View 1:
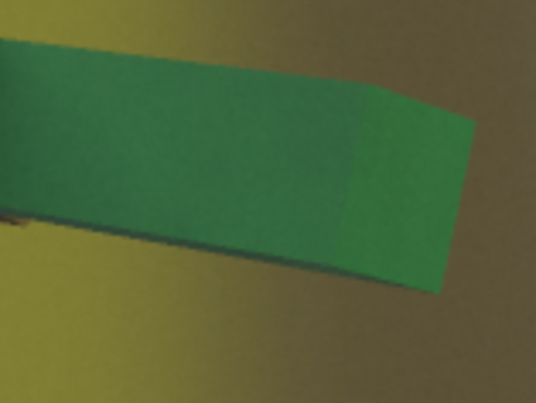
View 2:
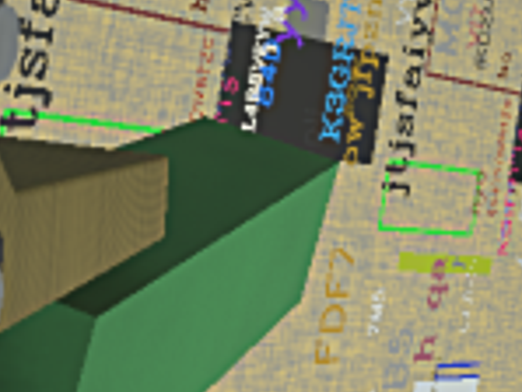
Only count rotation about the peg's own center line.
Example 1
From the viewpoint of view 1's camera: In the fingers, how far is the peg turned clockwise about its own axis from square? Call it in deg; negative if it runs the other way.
-12
